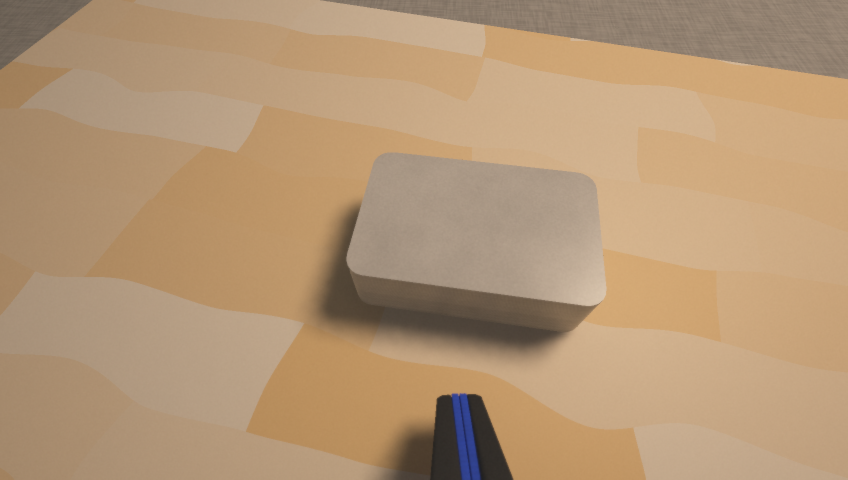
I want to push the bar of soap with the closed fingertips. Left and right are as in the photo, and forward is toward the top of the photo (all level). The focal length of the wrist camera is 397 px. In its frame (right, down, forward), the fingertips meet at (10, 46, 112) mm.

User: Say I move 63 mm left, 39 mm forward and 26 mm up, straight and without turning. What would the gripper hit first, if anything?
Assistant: Nothing
